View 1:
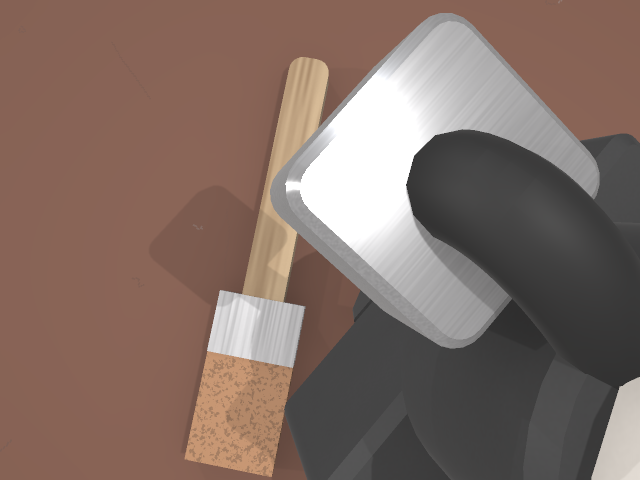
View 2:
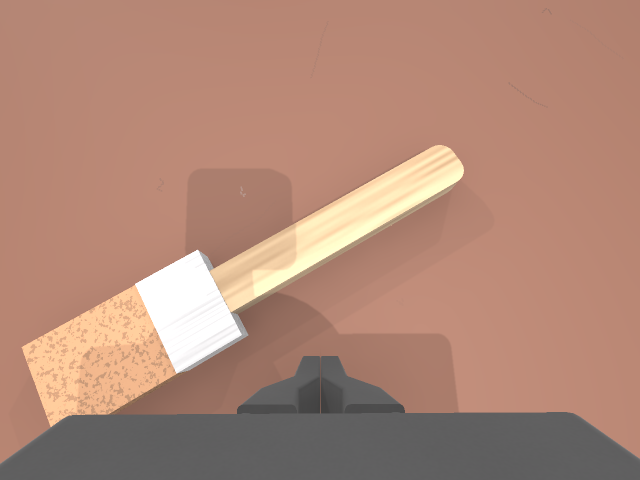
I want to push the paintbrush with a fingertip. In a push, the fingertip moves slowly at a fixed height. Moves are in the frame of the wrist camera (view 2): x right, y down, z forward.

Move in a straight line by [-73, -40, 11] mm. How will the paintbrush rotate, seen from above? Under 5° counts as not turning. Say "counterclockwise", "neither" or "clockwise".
clockwise

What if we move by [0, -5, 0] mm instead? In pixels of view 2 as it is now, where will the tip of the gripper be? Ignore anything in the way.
[320, 375]

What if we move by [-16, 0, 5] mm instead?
[277, 383]
